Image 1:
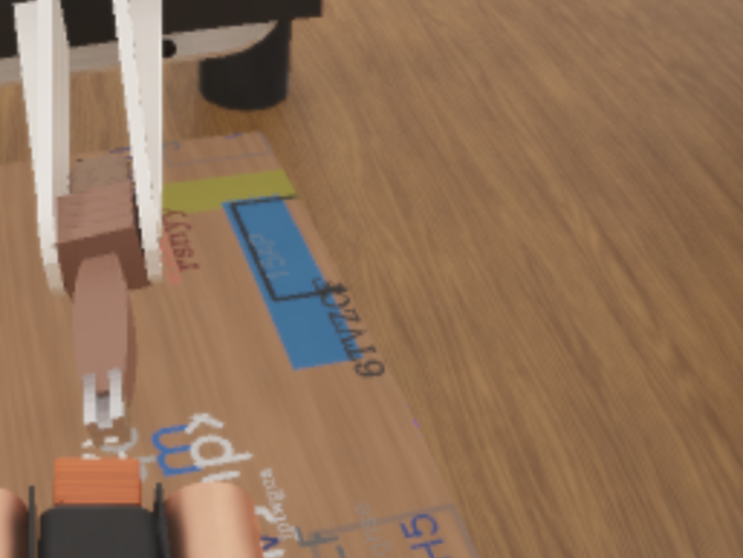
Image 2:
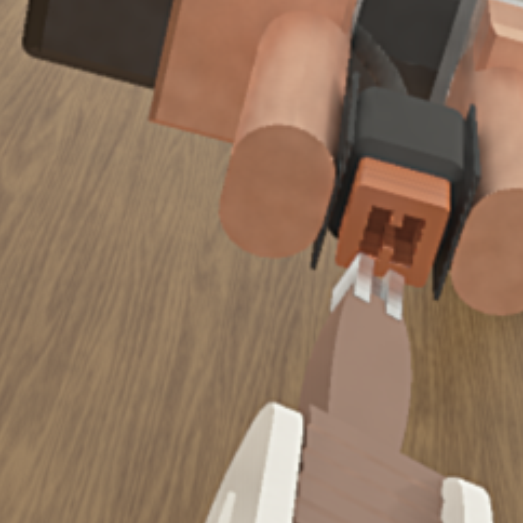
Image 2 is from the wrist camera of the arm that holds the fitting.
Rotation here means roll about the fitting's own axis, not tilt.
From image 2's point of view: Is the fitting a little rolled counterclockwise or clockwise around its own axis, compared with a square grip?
clockwise
